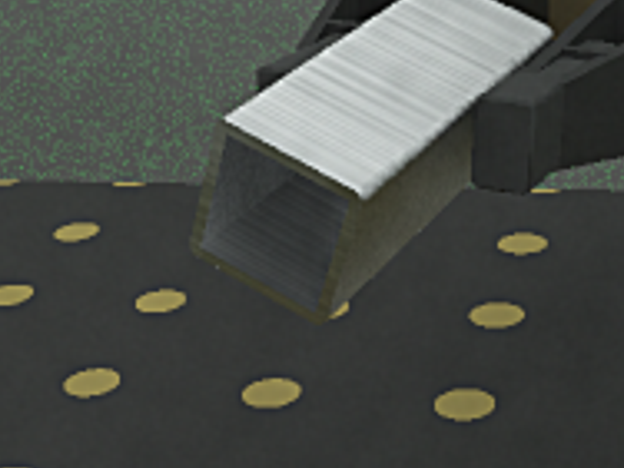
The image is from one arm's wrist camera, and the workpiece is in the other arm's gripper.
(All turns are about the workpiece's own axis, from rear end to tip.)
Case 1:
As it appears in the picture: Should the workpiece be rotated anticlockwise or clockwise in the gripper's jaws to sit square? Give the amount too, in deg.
19.9° anticlockwise
